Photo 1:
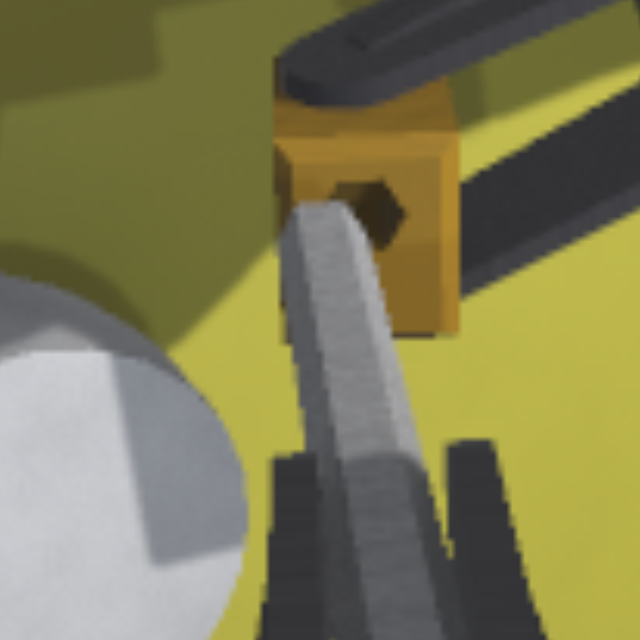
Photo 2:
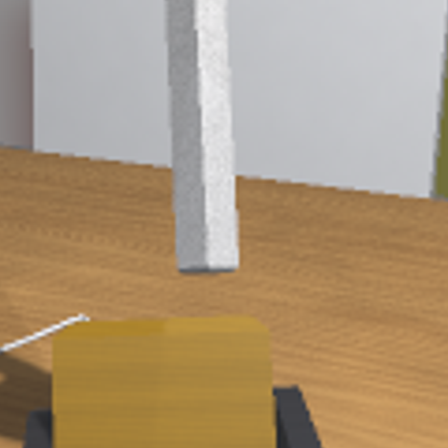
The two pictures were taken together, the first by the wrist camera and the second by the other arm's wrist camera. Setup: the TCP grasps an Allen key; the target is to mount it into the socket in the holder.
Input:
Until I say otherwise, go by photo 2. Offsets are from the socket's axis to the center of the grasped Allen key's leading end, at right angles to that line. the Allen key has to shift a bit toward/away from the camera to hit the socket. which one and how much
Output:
toward, 3.8 mm

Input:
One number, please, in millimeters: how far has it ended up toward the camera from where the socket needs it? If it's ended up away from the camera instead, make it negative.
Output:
-3.8 mm

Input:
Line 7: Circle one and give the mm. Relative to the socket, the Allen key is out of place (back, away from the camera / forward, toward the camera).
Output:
Back, away from the camera, 3.8 mm

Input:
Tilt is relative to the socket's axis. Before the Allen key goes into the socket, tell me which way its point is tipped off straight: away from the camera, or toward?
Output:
Away

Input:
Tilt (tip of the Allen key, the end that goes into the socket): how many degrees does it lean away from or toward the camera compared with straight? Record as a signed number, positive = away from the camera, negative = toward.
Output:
4°

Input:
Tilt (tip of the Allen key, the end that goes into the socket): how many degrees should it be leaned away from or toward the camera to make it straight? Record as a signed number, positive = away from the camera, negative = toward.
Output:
-4°

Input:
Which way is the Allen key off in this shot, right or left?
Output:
It's off to the right.

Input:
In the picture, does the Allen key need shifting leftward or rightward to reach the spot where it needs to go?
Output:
It needs shifting leftward.

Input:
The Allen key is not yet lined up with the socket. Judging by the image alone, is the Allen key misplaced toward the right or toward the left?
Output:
Toward the right
